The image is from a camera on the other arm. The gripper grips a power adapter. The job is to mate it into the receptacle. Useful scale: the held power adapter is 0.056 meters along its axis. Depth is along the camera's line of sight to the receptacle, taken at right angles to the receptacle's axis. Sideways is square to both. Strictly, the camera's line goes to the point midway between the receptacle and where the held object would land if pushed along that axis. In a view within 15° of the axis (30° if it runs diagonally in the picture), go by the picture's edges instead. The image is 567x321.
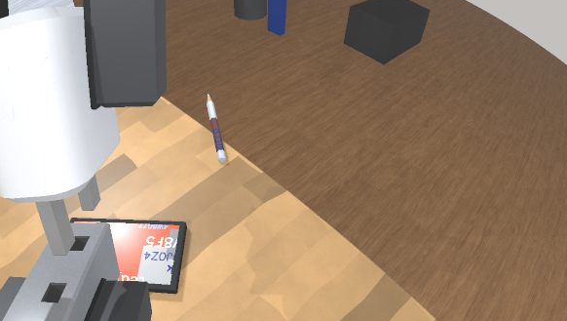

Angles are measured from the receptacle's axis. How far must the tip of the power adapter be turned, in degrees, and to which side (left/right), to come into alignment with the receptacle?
1.9 degrees, left
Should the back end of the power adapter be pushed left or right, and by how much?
Right, 1.9°
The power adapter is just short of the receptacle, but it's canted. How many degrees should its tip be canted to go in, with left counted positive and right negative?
+1.9°
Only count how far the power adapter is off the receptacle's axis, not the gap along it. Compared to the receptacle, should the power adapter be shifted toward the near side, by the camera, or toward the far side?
Toward the near side, 3 mm.
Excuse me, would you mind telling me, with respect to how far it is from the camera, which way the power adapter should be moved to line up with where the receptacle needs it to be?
Nearer the camera
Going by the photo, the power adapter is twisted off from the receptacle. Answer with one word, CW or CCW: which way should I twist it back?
CCW
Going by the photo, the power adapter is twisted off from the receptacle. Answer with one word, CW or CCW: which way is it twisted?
CW
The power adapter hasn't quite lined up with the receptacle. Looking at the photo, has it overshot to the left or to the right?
It has overshot to the right.
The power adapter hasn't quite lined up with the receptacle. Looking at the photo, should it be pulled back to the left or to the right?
It should be pulled back to the left.
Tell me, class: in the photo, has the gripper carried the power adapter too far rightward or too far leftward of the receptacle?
It has carried it too far rightward.
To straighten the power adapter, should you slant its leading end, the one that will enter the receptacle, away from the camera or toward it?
away
